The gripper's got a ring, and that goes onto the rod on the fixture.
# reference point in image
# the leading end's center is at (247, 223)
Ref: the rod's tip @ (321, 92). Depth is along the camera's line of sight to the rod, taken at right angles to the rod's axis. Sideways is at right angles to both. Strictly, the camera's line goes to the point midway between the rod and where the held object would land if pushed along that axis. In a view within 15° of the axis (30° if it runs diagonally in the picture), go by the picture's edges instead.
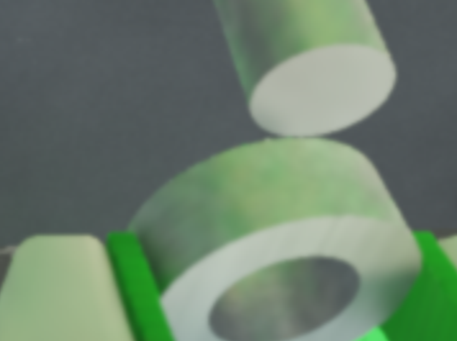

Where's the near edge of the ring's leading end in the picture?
(217, 151)

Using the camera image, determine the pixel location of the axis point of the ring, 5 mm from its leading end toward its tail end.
(269, 271)

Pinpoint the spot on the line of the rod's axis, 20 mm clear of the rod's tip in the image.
(403, 303)

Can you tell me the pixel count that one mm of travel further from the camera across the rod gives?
7.3

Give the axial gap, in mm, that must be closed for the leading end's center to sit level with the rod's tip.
7.1 mm

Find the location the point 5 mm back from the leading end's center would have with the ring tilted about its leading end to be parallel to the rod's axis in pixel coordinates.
(263, 274)

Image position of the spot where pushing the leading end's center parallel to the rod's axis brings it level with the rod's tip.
(226, 156)

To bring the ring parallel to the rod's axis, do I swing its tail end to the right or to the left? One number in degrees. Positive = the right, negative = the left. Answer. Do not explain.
-6

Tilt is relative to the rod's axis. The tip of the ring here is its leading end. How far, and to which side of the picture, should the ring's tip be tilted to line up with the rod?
6° to the right

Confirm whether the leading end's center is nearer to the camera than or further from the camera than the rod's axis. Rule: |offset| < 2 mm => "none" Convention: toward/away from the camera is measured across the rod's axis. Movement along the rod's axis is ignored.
Further

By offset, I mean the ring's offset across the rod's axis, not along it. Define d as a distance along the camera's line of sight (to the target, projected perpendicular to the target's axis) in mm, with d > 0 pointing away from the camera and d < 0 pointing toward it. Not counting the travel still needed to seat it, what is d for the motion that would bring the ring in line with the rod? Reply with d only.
-4.7
